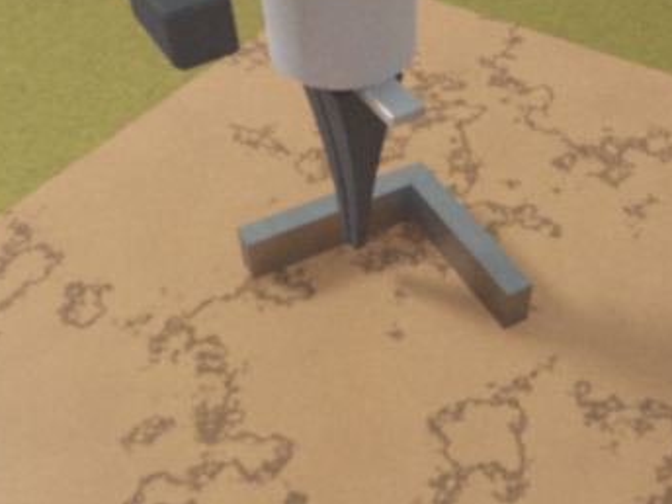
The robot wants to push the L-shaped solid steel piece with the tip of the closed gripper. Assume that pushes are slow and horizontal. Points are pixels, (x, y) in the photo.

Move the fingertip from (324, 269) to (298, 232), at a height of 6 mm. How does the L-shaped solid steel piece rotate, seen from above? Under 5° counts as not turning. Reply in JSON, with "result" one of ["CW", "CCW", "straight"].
{"result": "CW"}
